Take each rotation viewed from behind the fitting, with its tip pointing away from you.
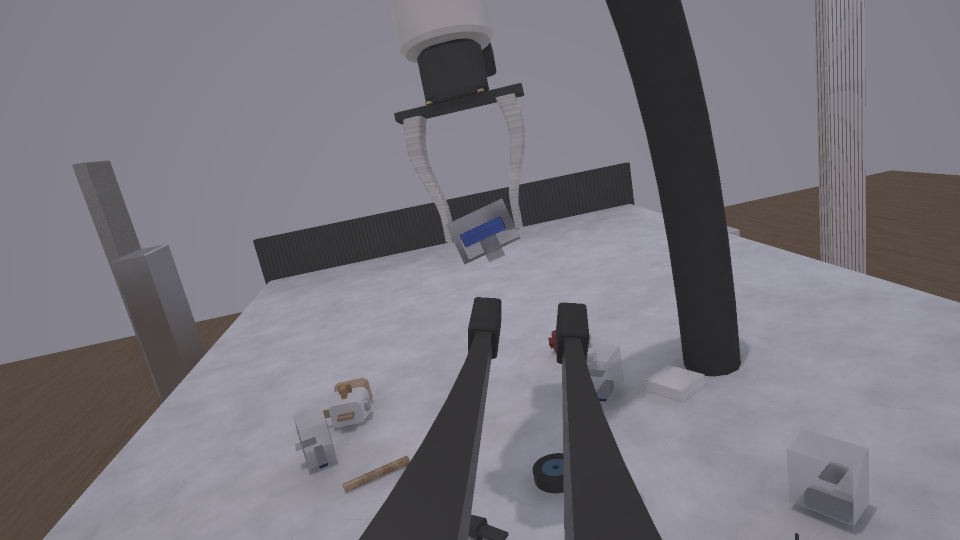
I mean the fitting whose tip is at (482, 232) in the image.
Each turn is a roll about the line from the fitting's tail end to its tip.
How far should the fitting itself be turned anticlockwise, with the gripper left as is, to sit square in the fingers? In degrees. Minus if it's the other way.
14
